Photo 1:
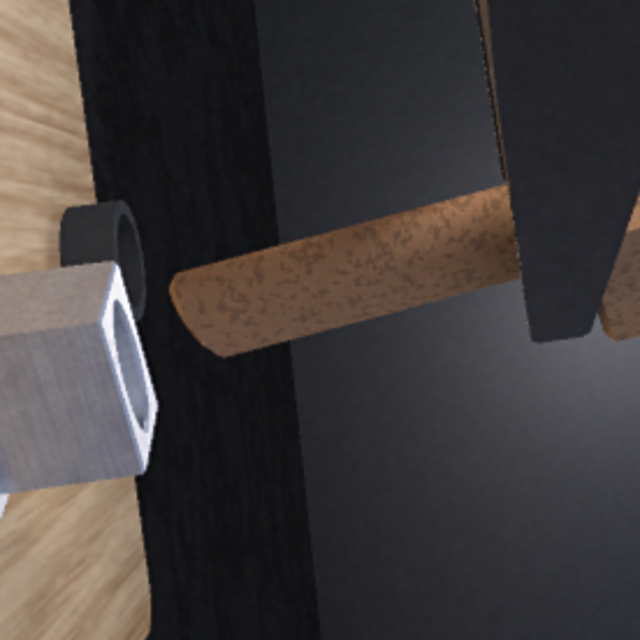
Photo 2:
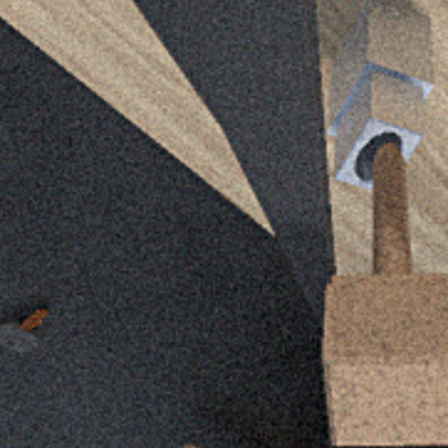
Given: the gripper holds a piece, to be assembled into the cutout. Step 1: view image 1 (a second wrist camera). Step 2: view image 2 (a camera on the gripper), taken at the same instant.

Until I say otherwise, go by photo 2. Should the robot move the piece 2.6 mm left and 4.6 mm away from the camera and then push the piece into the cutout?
Not yet. Tilt the piece's tail end 11.5° away from the camera, pivoting on its leading end. Twist it 25.2° clockwise, as seen from its tail end. Then make that move, and guide it straight in.
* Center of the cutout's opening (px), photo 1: (131, 367)
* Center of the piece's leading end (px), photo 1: (195, 318)
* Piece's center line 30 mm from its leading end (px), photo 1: (441, 252)
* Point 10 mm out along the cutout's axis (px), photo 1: (217, 355)
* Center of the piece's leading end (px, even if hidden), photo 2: (389, 171)
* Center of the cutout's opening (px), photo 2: (377, 158)
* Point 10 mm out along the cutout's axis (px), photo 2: (376, 190)
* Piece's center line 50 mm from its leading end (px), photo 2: (394, 334)
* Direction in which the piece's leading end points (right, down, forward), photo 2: [-0.03, -0.71, 0.70]
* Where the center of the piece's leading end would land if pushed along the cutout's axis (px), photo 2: (389, 144)
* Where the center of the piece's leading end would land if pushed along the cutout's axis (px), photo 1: (121, 327)
